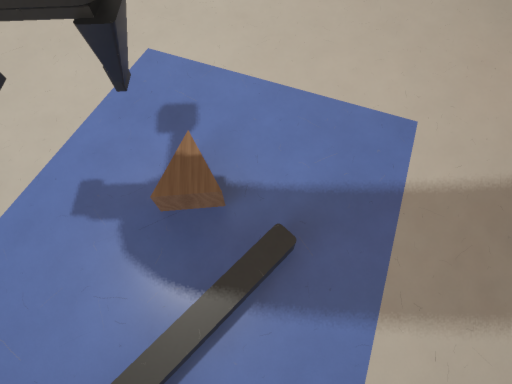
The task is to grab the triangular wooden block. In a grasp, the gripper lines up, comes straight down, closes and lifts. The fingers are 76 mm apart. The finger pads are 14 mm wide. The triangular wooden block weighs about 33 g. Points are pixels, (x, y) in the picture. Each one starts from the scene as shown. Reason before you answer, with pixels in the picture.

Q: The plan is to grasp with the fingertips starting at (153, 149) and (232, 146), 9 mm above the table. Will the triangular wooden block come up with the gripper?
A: Way in: clear.
The fingers overlap it by 19 mm from their tips.
Width at the pads: 11 mm
Once gripped, the pads press on it about 25° from head-on.
Weight: about 33 g
Center of mass: (190, 179), 37 mm horizontally from the middle of where it's gripped
The pads can hold that.
Answer: Yes.

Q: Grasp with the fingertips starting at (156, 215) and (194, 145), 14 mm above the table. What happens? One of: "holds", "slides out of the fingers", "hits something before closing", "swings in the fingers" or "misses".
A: Way in: a finger hits the triangular wooden block at (191, 135).
Answer: hits something before closing

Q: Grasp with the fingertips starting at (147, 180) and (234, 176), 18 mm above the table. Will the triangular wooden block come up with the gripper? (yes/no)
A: Way in: clear.
The fingers overlap it by 10 mm from their tips.
Width at the pads: 45 mm
Once gripped, the pads press on it about 25° from head-on.
Weight: about 33 g
Center of mass: (190, 179), 2 mm horizontally from the middle of where it's gripped
The pads can hold that.
Answer: yes

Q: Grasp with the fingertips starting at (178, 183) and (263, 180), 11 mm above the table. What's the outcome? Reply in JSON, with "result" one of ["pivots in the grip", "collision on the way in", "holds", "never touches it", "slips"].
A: Way in: a finger hits the triangular wooden block at (164, 181).
Answer: {"result": "collision on the way in"}

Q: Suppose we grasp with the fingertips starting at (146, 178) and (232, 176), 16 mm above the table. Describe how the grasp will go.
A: Way in: clear.
The fingers overlap it by 12 mm from their tips.
Width at the pads: 43 mm
Once gripped, the pads press on it about 25° from head-on.
Weight: about 33 g
Center of mass: (190, 179), 1 mm horizontally from the middle of where it's gripped
The pads can hold that.
Answer: It's held firmly, and lifts cleanly.

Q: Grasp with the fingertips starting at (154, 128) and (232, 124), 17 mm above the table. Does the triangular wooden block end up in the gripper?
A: Way in: clear.
Between the pads: nothing. They close 7 mm to the side of it.
Answer: No
